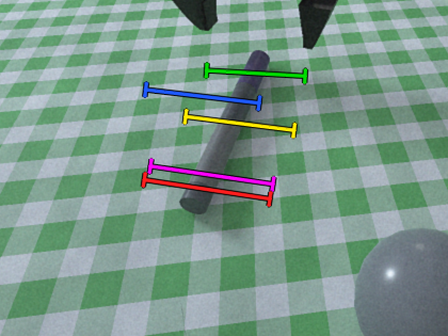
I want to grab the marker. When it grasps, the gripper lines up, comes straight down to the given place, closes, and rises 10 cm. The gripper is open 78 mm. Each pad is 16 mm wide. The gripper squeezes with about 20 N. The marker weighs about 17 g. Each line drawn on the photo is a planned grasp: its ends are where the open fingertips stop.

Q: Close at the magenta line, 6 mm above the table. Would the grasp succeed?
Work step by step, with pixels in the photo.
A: Open fingertips: (150, 166) and (272, 184)
Way in: clear.
The fingers overlap it by 10 mm from their tips.
Width at the pads: 15 mm
Once gripped, the pads press on it head-on.
Weight: about 17 g
Center of mass: (232, 118), 47 mm horizontally from the middle of where it's gripped
The pads can hold that.
Answer: Yes
